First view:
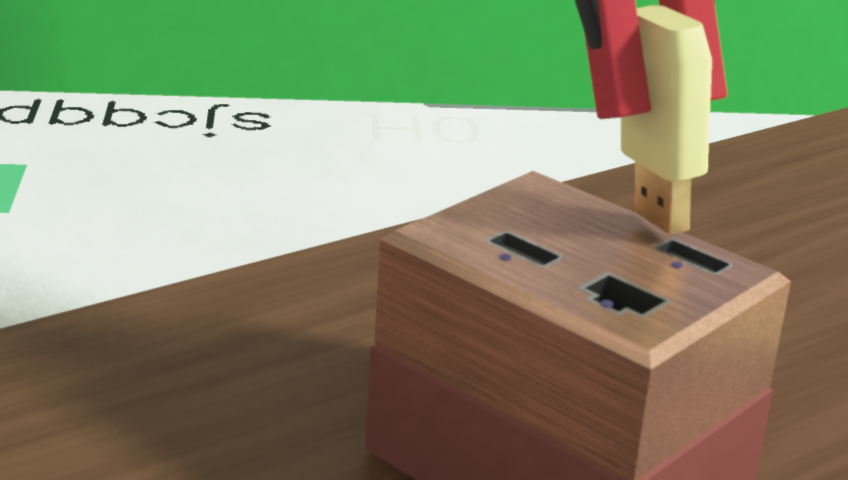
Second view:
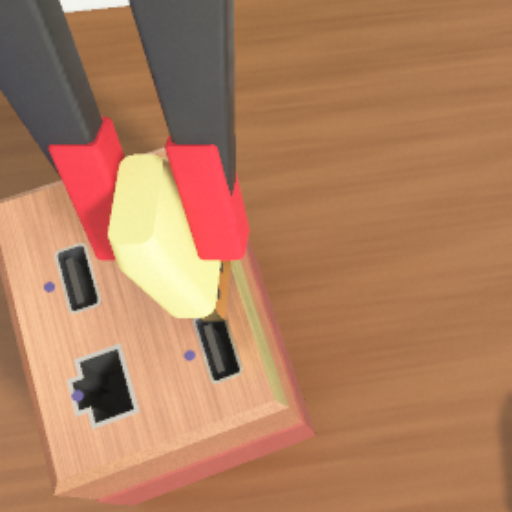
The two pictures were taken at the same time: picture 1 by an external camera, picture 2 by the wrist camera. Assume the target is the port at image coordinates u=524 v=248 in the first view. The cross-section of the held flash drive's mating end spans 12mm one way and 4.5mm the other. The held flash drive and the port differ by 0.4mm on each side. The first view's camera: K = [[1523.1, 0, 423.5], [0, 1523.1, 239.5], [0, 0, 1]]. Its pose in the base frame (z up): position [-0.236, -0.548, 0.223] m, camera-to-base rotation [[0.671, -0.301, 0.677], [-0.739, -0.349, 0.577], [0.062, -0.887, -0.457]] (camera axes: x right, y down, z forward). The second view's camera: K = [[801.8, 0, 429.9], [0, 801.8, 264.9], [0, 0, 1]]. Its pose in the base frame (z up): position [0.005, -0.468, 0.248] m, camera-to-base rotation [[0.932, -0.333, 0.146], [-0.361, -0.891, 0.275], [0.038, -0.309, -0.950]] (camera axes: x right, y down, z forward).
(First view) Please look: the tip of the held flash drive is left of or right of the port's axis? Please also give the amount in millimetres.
24 mm right

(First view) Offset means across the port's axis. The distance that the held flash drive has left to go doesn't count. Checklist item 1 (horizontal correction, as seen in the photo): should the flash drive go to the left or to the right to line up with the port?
Left
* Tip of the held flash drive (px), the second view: (217, 291)
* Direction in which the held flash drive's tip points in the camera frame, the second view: [0.05, 0.37, 0.93]
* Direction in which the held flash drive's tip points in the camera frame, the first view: [0.05, 0.90, 0.44]
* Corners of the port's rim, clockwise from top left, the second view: (56, 253), (83, 244), (99, 302), (72, 312)
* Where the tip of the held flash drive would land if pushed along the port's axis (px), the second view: (219, 294)
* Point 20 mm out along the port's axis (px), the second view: (33, 243)
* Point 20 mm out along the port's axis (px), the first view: (534, 148)

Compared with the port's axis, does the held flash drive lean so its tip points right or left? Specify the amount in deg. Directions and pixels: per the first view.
6 degrees right

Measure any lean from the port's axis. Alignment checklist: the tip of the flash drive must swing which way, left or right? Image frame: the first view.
left
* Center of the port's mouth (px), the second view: (77, 277)
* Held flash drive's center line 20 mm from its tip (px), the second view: (181, 250)
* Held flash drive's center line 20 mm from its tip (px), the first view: (663, 121)
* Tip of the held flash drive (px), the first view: (661, 221)

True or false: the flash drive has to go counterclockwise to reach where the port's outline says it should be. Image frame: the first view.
True.

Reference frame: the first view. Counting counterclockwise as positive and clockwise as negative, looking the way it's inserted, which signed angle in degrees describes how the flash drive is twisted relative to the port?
-21°
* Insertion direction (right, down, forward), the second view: [-0.04, 0.31, 0.95]
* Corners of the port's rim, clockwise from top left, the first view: (488, 241), (506, 232), (560, 256), (542, 266)

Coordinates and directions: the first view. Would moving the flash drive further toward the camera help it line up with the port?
Yes
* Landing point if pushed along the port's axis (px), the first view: (660, 232)

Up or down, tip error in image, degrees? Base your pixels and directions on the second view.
Down 4°

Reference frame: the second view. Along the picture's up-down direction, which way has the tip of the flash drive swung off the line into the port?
Downward
